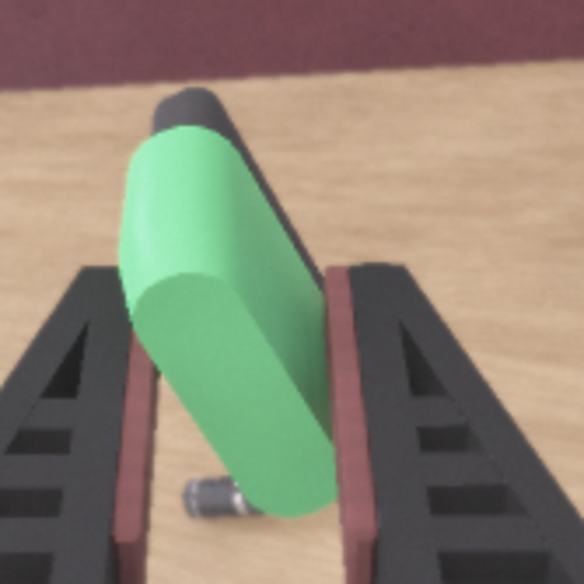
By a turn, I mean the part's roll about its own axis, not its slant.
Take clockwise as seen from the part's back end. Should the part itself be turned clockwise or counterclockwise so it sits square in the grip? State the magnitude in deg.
Clockwise, 26.9°
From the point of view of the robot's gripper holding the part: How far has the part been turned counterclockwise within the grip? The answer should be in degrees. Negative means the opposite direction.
26.9
